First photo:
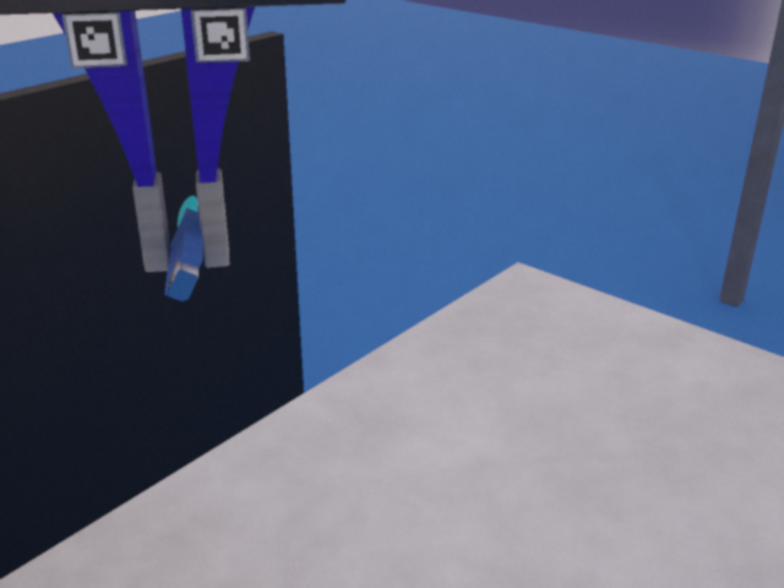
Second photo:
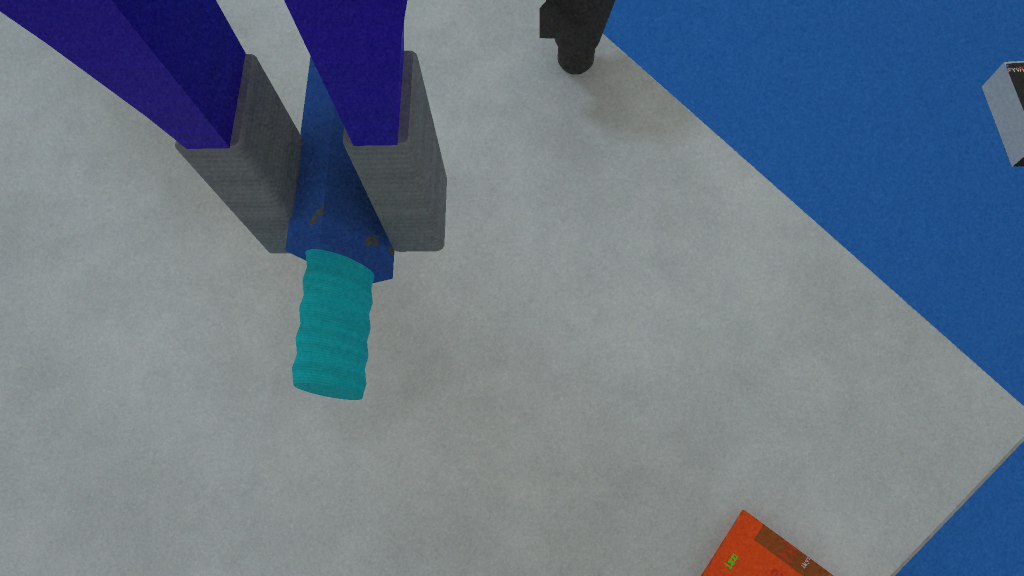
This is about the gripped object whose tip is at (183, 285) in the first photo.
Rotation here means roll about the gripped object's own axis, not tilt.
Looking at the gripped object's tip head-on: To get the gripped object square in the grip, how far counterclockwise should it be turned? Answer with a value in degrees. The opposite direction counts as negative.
+27
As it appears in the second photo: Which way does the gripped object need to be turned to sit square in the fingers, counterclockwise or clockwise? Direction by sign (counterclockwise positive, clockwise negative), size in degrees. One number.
-27
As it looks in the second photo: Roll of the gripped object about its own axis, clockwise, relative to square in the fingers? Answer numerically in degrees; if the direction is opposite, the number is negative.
-27
